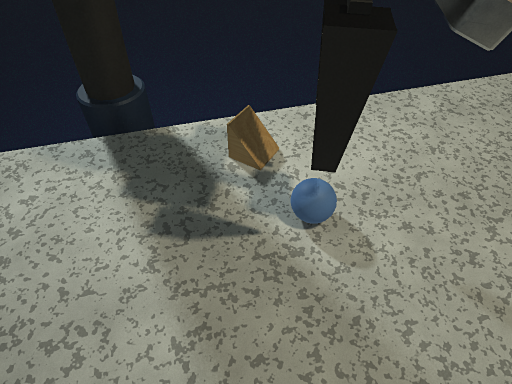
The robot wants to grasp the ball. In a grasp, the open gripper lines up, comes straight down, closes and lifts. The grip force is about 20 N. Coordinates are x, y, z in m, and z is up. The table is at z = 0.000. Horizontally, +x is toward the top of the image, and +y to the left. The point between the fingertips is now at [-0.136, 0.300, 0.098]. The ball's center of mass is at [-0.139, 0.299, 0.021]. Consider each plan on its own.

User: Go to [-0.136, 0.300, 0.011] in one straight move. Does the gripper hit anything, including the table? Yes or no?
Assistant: No

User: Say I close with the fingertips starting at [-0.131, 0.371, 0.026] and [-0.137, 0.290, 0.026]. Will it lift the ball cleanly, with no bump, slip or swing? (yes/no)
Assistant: no

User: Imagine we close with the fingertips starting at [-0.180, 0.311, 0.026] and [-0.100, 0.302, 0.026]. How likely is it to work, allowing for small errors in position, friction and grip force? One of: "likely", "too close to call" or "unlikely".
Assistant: likely

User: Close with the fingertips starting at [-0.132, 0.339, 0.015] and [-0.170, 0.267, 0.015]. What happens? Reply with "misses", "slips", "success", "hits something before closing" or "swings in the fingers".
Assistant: success

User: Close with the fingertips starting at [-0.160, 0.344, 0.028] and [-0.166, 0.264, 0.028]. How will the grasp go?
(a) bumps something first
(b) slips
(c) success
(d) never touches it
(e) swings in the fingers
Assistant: b
